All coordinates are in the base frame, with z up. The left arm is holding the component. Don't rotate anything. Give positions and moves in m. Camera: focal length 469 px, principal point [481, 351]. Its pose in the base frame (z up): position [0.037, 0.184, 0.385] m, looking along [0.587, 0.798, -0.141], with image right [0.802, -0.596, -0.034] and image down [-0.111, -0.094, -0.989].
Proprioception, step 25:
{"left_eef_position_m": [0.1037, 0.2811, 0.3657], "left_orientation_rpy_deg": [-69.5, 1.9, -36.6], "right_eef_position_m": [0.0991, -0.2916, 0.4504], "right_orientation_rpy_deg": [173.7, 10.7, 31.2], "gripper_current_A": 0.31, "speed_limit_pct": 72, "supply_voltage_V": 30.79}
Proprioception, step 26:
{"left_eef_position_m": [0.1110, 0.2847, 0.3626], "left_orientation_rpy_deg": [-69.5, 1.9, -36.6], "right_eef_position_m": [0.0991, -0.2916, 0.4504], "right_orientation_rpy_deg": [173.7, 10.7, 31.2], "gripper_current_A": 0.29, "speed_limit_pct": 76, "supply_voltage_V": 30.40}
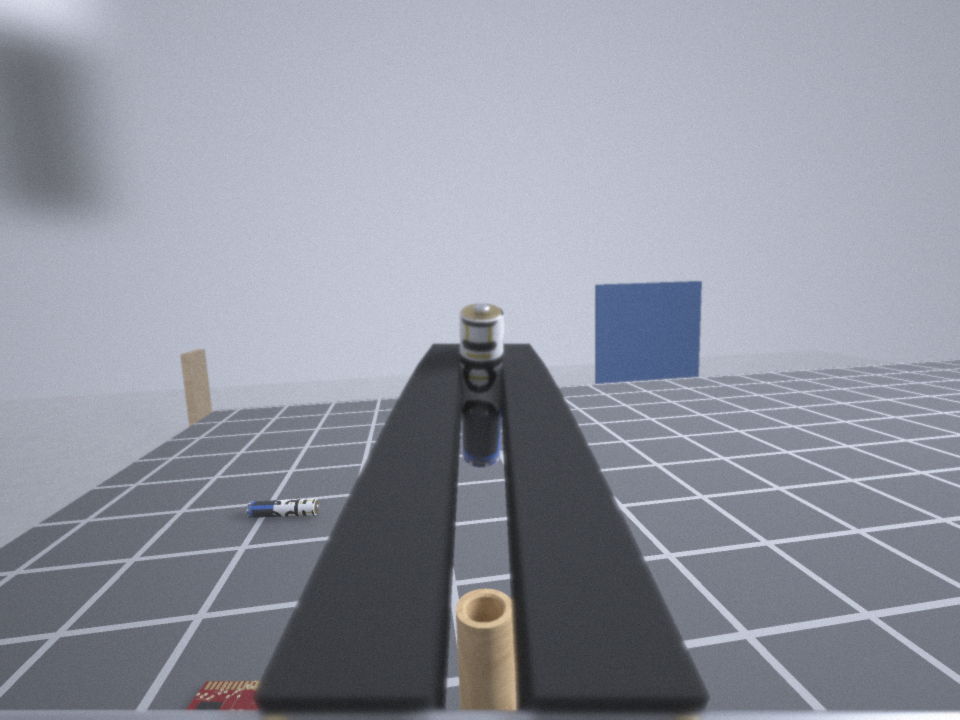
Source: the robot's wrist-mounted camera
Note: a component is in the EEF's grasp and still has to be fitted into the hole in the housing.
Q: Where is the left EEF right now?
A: [0.1110, 0.2847, 0.3626]
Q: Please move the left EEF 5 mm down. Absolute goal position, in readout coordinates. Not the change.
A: [0.1110, 0.2847, 0.3576]
